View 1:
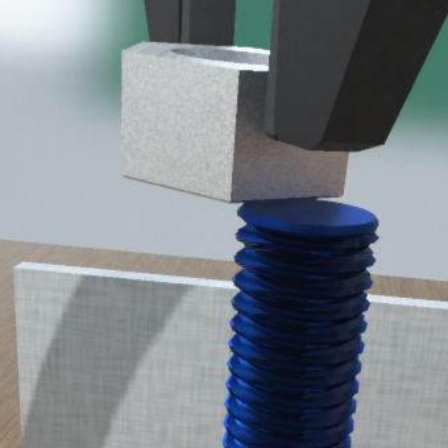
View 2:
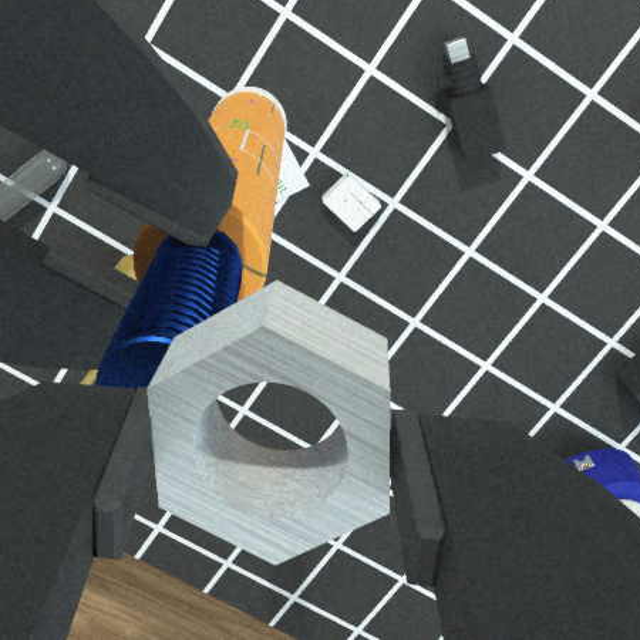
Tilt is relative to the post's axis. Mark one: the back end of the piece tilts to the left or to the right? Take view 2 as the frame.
left

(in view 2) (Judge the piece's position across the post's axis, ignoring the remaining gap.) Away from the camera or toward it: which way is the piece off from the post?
toward

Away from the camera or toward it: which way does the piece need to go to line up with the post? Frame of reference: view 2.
away

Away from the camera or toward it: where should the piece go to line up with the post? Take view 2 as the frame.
Away from it

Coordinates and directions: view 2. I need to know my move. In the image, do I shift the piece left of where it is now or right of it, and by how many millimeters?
Left of it, 11.6 mm

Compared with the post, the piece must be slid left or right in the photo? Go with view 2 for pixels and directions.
Left

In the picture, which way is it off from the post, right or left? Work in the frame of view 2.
right
